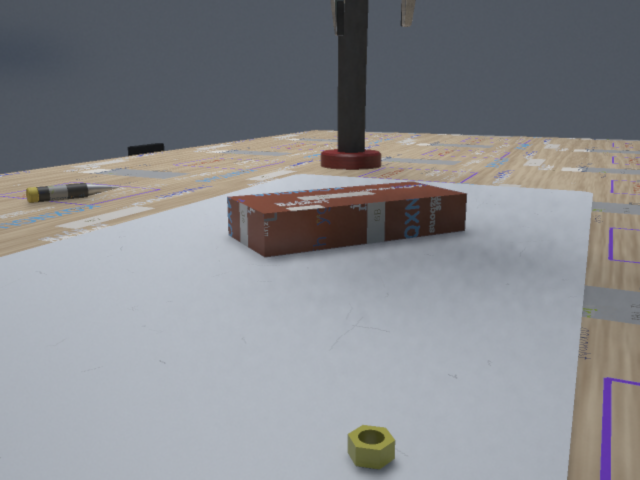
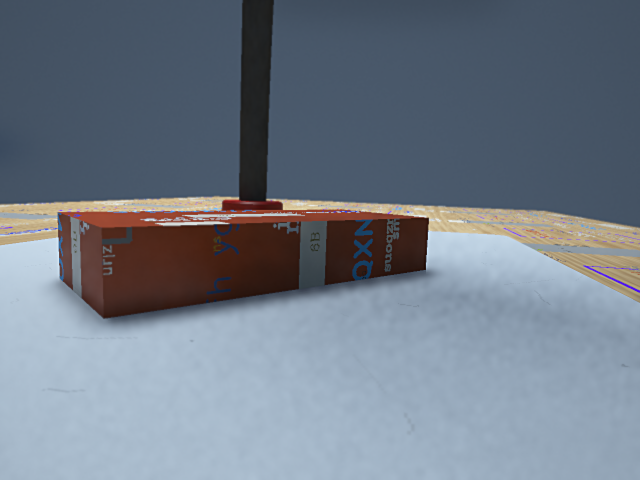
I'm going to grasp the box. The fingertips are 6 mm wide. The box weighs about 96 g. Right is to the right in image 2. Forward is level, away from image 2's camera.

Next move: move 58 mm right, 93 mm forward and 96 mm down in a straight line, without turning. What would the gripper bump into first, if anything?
Nothing
